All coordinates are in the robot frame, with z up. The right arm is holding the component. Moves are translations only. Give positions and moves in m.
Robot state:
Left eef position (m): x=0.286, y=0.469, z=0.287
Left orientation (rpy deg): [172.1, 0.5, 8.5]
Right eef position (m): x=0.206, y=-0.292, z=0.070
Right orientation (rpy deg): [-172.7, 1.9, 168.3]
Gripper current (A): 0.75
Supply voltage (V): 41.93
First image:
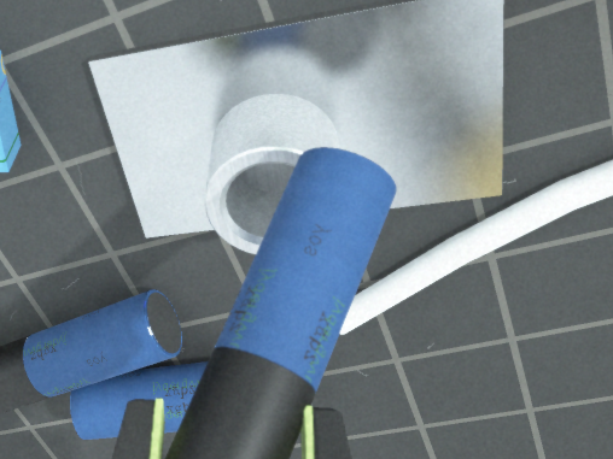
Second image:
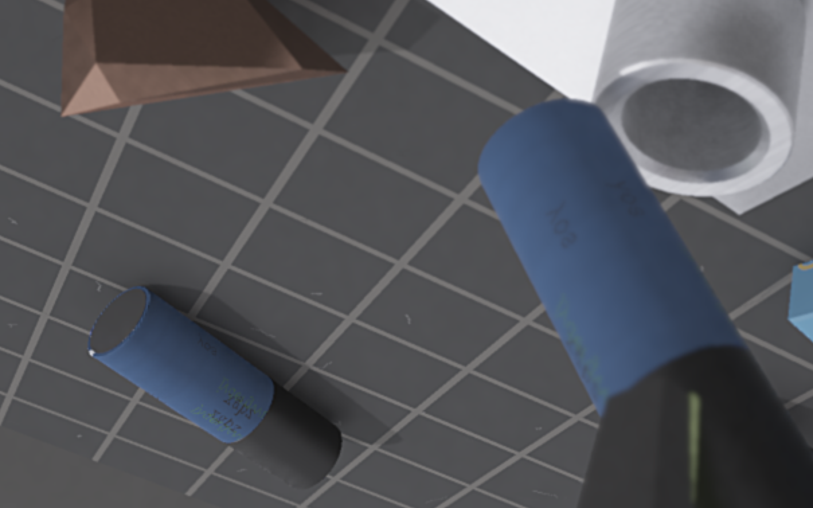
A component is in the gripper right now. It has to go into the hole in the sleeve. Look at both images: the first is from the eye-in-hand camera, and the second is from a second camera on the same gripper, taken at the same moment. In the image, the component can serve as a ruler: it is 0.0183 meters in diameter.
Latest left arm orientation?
[172.1, 0.5, 8.5]
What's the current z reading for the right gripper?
0.070 m
